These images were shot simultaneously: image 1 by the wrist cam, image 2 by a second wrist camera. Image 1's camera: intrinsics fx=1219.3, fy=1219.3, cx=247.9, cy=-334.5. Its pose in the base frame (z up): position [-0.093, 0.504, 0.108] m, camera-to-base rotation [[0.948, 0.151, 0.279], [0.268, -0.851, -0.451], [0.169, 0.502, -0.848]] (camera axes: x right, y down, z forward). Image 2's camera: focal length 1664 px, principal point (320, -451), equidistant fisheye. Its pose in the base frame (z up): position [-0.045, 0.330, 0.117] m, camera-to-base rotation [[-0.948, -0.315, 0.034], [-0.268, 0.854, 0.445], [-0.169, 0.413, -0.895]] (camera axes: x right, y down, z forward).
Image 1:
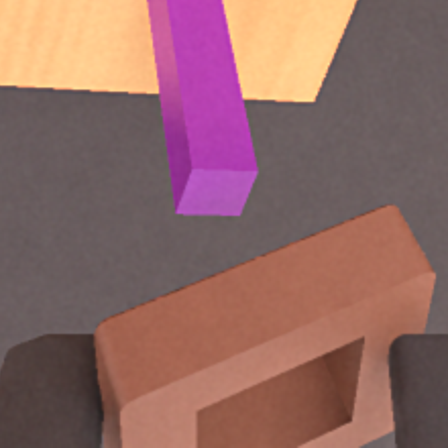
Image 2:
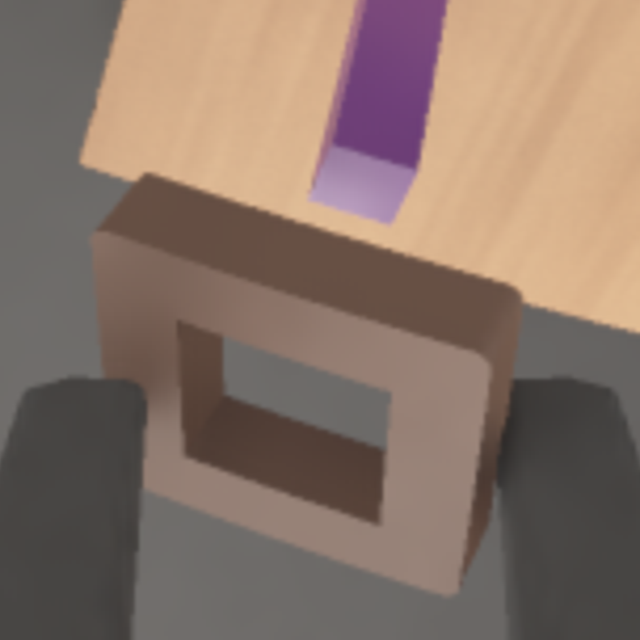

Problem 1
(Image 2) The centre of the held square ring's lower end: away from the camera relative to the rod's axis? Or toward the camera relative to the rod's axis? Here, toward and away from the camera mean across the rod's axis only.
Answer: Away
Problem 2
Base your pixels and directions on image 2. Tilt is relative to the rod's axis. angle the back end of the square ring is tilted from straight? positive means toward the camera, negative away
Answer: +2°
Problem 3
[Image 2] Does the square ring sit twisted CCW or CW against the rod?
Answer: It sits twisted 16° CCW.
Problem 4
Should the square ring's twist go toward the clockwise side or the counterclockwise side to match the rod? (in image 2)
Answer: clockwise
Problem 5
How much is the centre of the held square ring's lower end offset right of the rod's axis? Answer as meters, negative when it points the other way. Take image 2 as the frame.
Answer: -0.0002
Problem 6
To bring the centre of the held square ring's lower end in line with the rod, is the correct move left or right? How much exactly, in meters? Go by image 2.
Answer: 0.0002 m right
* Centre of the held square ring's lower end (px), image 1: (247, 341)
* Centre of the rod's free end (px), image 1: (216, 192)
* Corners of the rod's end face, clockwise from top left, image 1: (192, 169), (257, 171), (239, 215), (175, 214)
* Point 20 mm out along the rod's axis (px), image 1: (255, 423)
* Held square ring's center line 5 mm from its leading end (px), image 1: (274, 404)
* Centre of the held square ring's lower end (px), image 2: (320, 361)
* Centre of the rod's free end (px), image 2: (362, 186)
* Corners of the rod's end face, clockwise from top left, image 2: (331, 144), (418, 171), (391, 225), (307, 200)
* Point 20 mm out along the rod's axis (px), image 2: (310, 419)
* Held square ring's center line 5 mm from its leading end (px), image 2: (287, 416)
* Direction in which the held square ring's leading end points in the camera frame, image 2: [0.40, -0.32, 0.86]
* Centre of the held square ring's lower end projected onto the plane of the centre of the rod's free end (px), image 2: (356, 198)
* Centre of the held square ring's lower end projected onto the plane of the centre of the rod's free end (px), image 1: (220, 182)
